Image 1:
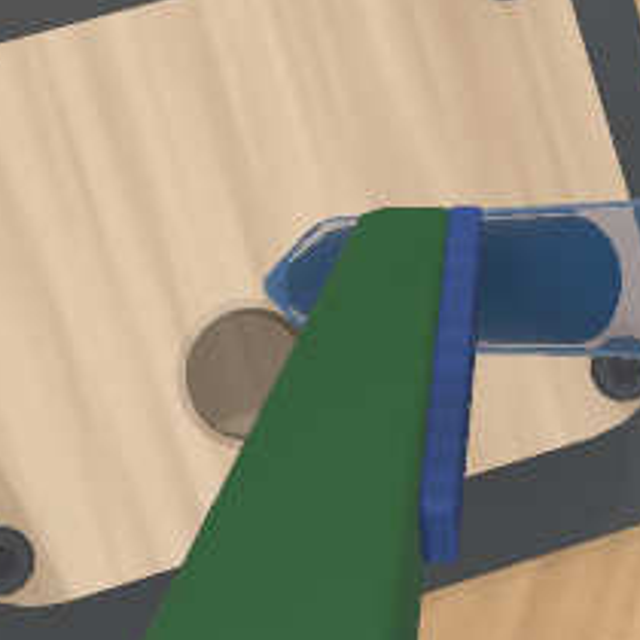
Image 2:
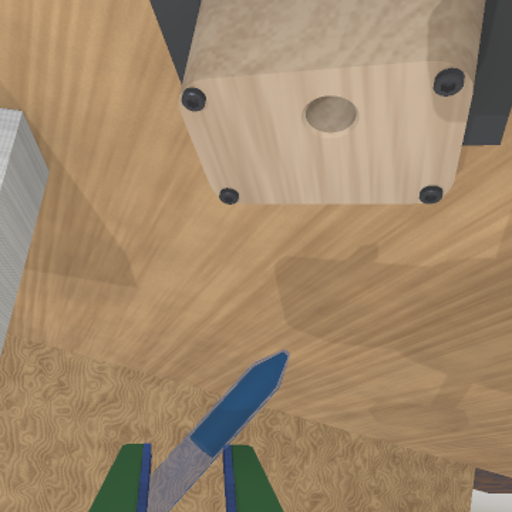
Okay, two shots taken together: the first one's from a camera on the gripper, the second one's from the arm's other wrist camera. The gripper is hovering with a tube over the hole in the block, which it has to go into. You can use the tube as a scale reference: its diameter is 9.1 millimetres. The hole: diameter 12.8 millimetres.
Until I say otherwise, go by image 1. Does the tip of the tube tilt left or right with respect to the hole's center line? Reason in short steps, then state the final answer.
Tip at (277, 285)
30 mm back along its center line: (548, 280)
If it were straight, that would be at (299, 266)
The difference has a component of 255.6 px right
At about 16.91 px/mm, that's 255.6 / 16.91 = 15.1 mm
Its back end leans asin(15.1 / 30) = 30° that way, so its tip points left
=> left
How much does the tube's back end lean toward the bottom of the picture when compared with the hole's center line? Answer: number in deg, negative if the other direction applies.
+1
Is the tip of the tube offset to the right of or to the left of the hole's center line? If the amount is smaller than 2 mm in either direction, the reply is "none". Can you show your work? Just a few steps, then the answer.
Tip at (277, 285), hole at (253, 374)
Gap along the axis ≈ 61.9 mm
Pushed straight in, it lands at (249, 307)
Its miss has a component of 5.2 px left
Scale that way ≈ 10.63 px/mm
Offset = 5.2 / 10.63 = 0.5 mm
=> none
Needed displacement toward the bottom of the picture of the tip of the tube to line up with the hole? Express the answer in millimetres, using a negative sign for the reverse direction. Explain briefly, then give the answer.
Tip at (277, 285), hole at (253, 374)
Gap along the axis ≈ 61.9 mm
Pushed straight in, it lands at (249, 307)
Its miss has a component of 66.6 px toward the top of the picture
Scale that way ≈ 10.54 px/mm
Offset = 66.6 / 10.54 = 6.3 mm
=> +6.3
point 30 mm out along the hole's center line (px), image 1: (265, 375)
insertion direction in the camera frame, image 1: [-0.18, 0.06, 0.98]
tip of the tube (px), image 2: (286, 352)
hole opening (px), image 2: (330, 117)
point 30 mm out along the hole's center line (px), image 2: (310, 223)
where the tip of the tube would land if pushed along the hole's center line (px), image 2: (326, 135)
